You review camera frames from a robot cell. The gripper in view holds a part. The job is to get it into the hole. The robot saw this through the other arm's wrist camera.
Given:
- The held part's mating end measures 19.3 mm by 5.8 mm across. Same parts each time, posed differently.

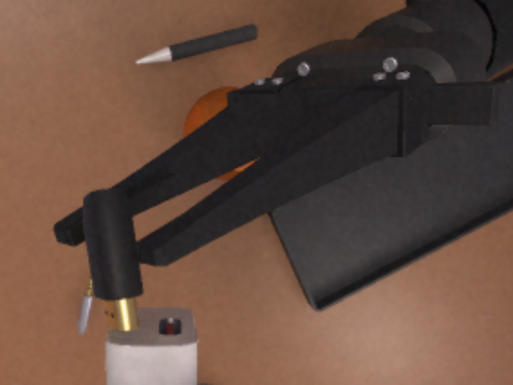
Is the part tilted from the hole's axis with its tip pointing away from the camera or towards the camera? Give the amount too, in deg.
towards, 5.9°
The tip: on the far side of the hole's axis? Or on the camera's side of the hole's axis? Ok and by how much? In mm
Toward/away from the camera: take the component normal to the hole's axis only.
camera's side, 6.1 mm
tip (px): (122, 326)

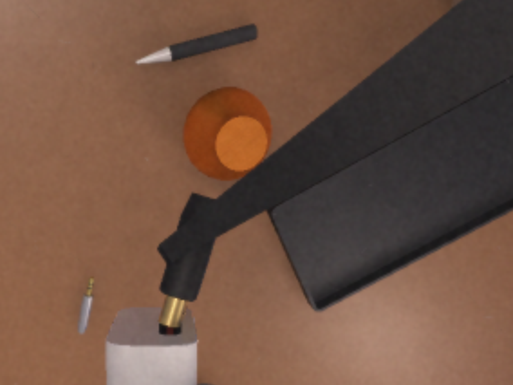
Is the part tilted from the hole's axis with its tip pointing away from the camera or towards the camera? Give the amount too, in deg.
towards, 1.0°
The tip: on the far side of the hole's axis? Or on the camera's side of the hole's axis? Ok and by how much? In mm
far side, 2.2 mm
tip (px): (171, 319)

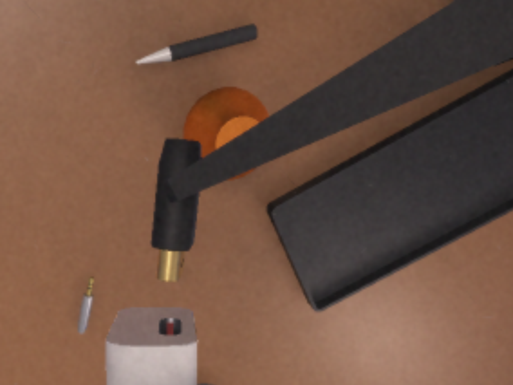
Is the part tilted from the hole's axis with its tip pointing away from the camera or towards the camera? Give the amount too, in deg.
away, 1.4°
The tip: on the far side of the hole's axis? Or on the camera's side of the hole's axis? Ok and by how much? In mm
0.0 mm
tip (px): (170, 275)

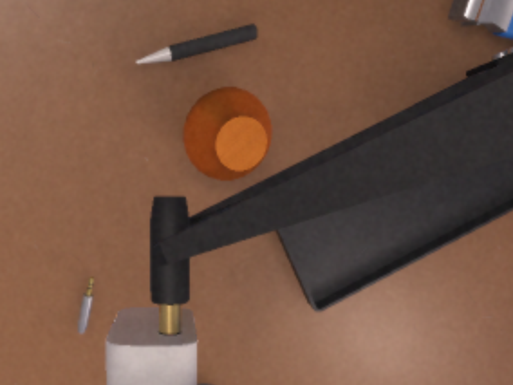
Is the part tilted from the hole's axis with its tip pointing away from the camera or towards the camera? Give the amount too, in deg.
0.0°
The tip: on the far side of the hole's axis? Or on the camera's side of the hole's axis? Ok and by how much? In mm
0.0 mm
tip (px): (170, 325)

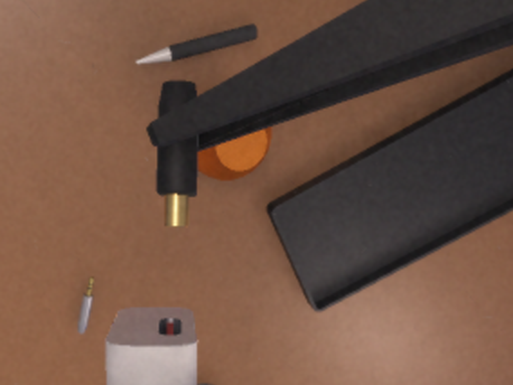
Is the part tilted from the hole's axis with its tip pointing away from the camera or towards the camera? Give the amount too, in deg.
towards, 3.3°
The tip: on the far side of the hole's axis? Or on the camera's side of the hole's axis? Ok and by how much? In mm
far side, 1.6 mm
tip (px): (176, 226)
